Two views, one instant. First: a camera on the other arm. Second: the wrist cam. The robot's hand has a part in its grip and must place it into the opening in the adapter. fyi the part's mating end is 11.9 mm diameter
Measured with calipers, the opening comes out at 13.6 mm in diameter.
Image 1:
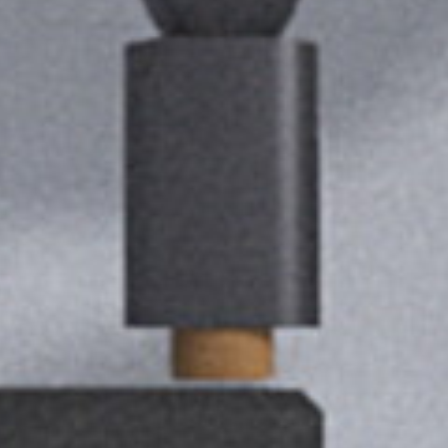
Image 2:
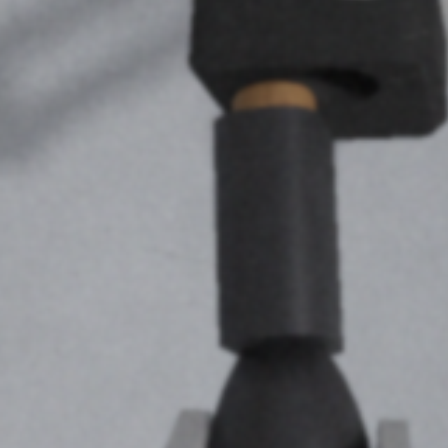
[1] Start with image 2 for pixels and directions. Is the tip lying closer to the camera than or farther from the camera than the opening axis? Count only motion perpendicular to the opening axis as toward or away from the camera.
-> Farther

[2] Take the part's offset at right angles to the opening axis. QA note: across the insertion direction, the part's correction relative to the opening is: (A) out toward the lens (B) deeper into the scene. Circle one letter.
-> A

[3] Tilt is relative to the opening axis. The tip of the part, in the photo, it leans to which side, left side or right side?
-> left

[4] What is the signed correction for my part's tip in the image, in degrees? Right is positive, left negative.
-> 3.7°

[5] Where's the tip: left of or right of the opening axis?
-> Left

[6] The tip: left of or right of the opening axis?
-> Left
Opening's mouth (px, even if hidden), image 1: [217, 390]
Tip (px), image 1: [222, 379]
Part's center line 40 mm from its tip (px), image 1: [221, 32]
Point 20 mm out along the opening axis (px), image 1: [218, 206]
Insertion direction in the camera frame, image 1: [-0.01, 1.00, 0.04]
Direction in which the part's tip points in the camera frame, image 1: [0.00, 0.99, 0.10]
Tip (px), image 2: [274, 97]
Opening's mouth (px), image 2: [334, 86]
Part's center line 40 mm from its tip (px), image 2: [284, 364]
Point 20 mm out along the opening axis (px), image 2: [331, 214]
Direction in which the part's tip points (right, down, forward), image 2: [-0.05, -1.00, 0.06]
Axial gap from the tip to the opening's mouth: 1.6 mm
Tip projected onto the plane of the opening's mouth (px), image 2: [274, 87]
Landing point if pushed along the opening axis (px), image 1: [222, 393]
